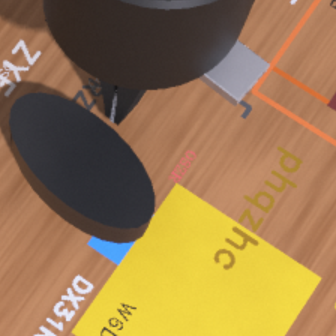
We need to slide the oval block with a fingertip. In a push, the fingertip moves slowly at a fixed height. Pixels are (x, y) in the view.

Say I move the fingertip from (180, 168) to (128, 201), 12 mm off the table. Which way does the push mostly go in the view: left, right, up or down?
left

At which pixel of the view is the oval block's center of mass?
(80, 168)

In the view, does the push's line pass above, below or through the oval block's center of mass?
Below it

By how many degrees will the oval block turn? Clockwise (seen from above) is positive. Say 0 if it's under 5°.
21
